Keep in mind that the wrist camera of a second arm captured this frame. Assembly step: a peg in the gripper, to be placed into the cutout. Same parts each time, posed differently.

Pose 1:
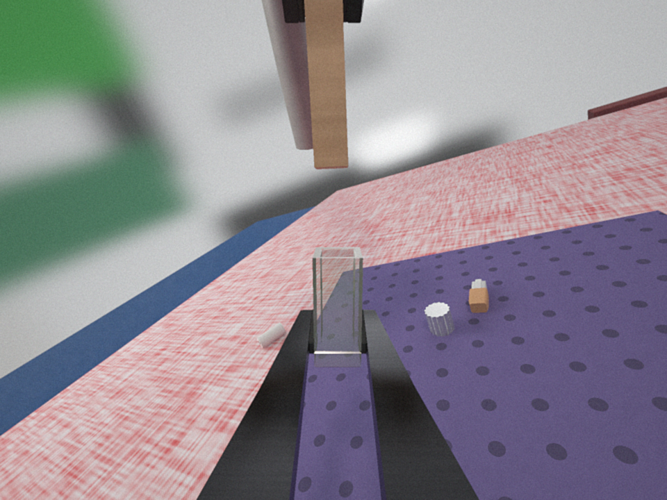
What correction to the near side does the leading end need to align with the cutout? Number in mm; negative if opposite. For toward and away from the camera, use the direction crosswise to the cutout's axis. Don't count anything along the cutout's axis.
-0.1
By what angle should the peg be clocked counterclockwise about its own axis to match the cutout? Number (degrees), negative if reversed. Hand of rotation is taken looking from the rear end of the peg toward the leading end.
0.0
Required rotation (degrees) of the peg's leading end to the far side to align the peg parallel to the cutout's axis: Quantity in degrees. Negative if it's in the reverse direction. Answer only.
+1.6
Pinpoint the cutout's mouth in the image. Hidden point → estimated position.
(337, 252)
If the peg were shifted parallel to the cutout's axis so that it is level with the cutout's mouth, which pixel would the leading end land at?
(332, 252)
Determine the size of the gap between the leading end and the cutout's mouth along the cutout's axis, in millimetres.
27.4 mm

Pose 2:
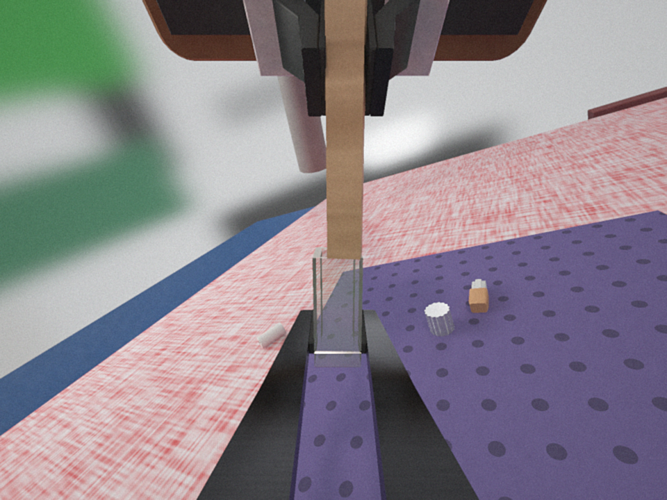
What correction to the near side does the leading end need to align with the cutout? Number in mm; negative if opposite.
-4.1
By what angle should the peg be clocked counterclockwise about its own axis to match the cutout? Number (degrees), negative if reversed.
+7.6
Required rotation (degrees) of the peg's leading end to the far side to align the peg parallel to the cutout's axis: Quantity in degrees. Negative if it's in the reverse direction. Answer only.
0.0
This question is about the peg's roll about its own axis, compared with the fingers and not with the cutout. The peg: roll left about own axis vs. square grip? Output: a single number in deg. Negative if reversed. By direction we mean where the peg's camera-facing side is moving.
+7.6
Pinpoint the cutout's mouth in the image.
(337, 252)
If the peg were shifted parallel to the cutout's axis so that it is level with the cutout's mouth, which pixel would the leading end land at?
(345, 255)
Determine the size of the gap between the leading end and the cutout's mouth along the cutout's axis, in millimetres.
0.2 mm
